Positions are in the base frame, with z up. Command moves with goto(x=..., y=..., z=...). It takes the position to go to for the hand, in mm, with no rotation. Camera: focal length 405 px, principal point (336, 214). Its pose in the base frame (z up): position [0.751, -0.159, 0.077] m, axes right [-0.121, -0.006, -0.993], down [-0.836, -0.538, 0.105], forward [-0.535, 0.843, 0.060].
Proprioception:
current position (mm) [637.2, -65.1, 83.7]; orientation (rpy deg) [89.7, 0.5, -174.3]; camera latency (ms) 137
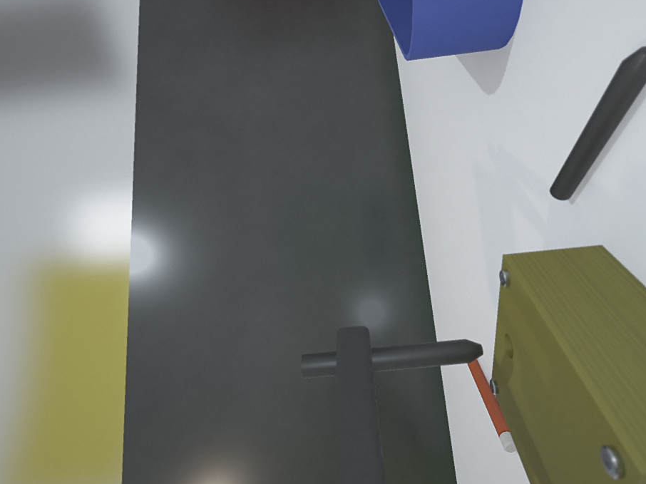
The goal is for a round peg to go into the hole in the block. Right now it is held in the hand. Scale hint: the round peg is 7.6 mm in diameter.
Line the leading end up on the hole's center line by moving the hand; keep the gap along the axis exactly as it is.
goto(x=632.8, y=-61.1, z=83.7)
